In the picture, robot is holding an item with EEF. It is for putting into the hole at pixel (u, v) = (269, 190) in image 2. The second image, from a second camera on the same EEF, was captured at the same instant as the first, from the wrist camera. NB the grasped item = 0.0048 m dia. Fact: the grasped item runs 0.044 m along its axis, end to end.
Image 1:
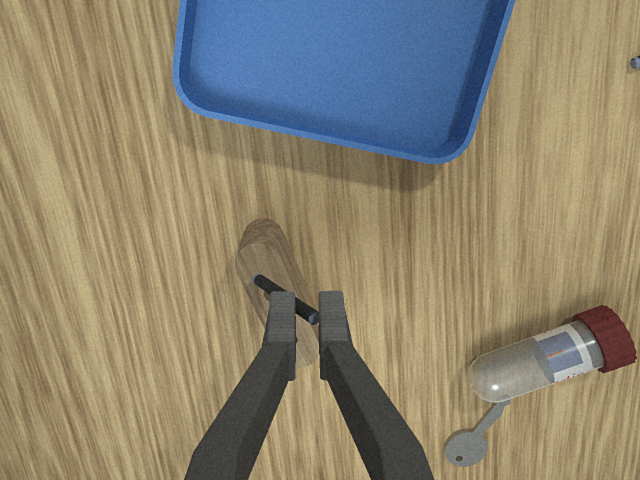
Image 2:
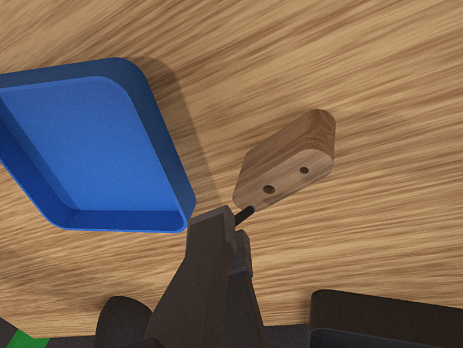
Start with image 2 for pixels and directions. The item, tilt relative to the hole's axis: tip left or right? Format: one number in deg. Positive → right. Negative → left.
19
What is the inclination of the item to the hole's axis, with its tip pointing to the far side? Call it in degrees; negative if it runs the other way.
25
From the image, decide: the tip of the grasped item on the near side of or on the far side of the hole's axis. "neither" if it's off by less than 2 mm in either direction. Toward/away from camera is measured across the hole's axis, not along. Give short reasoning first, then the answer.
Image 2: tip at (251, 209), hole at (269, 190)
Image 1: tip at (257, 278), hole at (271, 295)
Let g be the gap along the axis, d the offset away from image 2's camera, and s the offset to the right in image 2
s ≈ -6.4 mm
In image 2 it looks 11.9 mm out along the axis: 0.71 g + 0.7 d + 0.02 s = 11.9
In image 1 it looks -6.3 mm across the axis (right is positive): -0.91 d - 0.42 s = -6.3
Solving: g = 7.2 mm, d = 9.9 mm
Final answer: Far side
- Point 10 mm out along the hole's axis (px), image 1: (270, 306)
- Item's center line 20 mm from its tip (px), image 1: (281, 295)
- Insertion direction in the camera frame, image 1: [-0.04, -0.34, 0.94]
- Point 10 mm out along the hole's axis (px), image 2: (265, 203)
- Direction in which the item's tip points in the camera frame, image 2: [0.46, -0.22, 0.86]
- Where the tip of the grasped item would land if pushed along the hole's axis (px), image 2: (254, 199)
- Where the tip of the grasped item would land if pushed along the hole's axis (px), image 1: (258, 271)
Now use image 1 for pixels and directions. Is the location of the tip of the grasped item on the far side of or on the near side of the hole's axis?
Near side
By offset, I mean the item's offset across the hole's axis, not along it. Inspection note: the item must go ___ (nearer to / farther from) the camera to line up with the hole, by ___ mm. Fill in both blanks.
Farther from, 9.7 mm
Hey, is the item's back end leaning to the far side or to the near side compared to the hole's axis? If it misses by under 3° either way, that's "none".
Near side
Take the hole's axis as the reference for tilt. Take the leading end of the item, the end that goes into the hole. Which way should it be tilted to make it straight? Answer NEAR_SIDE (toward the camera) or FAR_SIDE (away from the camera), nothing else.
NEAR_SIDE
